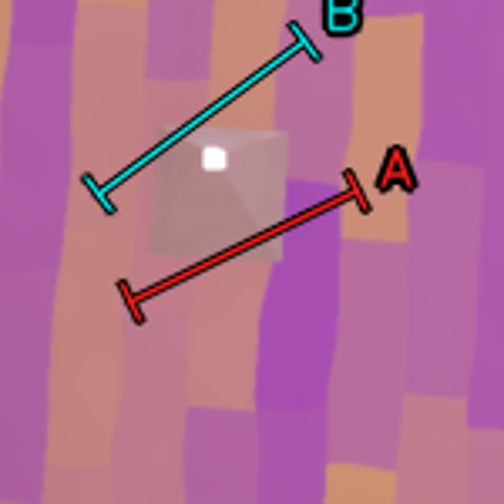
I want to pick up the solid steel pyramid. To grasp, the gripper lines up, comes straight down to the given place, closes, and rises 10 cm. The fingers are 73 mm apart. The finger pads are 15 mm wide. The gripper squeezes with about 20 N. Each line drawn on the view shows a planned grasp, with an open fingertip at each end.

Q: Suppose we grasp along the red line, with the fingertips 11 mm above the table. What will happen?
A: It slips out as the fingers close.
